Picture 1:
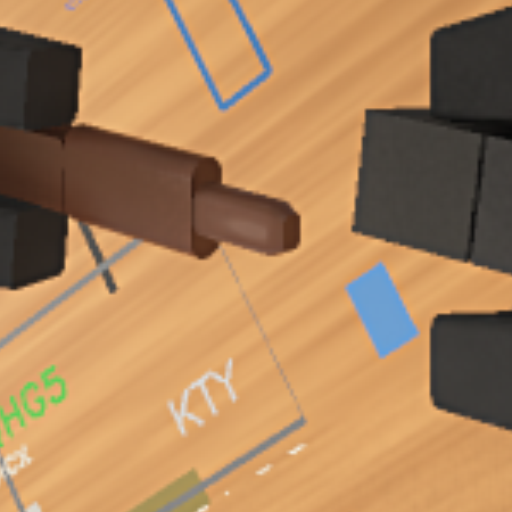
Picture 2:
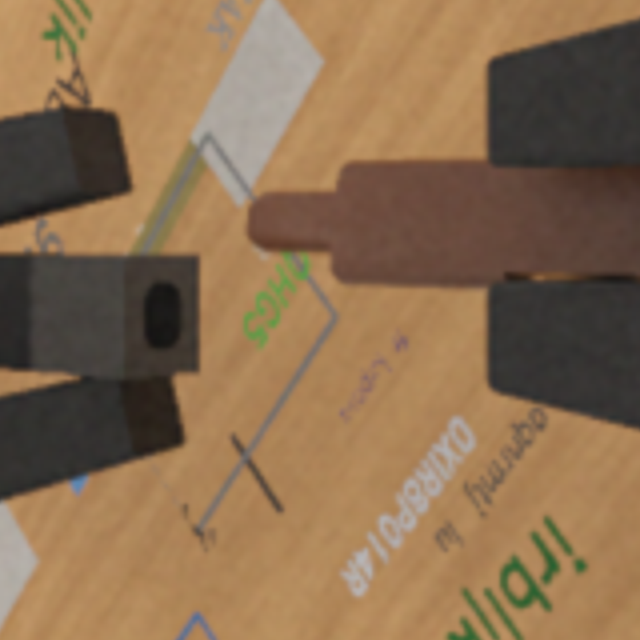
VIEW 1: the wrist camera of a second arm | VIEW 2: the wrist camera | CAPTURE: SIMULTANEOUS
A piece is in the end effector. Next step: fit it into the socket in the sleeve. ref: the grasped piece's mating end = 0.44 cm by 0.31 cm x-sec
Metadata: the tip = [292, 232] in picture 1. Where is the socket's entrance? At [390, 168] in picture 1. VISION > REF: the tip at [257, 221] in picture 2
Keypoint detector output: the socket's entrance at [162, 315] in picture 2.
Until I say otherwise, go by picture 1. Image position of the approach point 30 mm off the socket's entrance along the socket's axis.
[109, 101]

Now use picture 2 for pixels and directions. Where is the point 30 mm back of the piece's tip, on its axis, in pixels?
[602, 224]

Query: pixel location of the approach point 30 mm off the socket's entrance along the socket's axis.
[481, 328]

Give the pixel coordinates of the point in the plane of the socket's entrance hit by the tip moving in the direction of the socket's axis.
[168, 222]

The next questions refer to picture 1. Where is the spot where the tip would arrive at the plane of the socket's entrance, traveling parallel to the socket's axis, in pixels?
[385, 258]

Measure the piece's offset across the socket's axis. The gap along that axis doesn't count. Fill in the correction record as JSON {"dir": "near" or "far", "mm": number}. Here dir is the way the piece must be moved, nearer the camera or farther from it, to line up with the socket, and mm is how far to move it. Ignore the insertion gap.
{"dir": "near", "mm": 2}

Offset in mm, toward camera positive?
-2 mm

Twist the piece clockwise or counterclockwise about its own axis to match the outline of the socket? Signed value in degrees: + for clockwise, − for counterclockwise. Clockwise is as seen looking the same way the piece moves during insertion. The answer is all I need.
-8

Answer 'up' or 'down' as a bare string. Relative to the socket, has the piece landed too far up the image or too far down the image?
down

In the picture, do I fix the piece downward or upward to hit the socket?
Fix it upward in the picture.

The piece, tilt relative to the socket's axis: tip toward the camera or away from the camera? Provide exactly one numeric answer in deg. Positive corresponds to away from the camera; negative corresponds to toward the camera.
+1

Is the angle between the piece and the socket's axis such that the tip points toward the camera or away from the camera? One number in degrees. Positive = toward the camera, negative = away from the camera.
-1

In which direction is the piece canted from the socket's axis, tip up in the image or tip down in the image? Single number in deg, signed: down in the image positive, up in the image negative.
0

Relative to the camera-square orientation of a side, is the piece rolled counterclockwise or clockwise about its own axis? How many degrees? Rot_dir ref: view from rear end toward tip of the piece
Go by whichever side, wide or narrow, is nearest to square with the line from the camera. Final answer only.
clockwise, 23°
